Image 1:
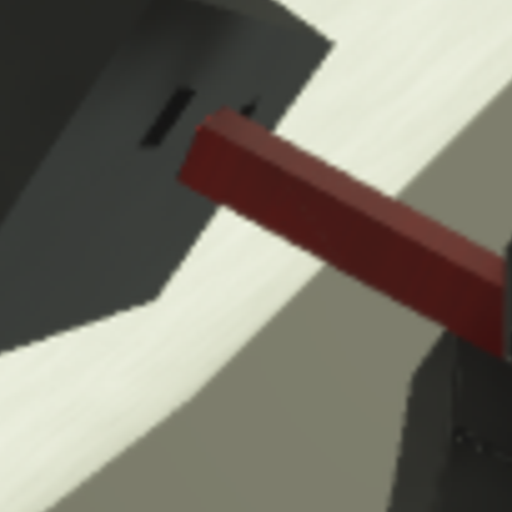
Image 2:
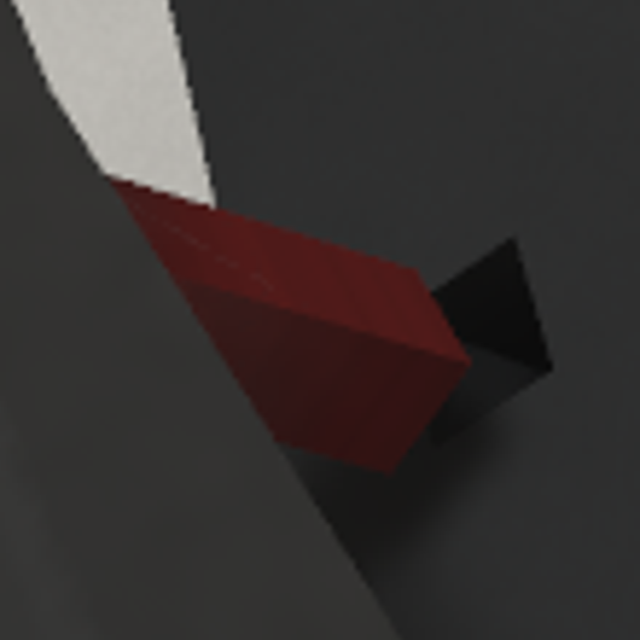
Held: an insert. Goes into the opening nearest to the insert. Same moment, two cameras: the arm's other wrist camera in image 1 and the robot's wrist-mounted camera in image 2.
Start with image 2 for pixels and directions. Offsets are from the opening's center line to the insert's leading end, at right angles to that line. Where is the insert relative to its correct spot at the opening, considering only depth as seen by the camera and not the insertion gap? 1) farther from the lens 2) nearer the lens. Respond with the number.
2

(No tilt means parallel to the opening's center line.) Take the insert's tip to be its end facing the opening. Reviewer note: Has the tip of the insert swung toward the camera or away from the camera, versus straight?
The tip has swung 7° toward the camera.

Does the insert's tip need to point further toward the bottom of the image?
Yes

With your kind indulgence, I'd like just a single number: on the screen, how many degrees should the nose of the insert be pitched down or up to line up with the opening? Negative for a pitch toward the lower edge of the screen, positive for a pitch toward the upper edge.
-4°

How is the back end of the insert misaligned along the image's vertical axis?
Tilted down

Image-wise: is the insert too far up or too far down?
Too far down

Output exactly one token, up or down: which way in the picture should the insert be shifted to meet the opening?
up

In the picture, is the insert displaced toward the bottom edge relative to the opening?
Yes

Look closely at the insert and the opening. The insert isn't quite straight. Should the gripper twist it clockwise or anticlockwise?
clockwise

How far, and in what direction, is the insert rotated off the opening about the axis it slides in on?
17 degrees counterclockwise
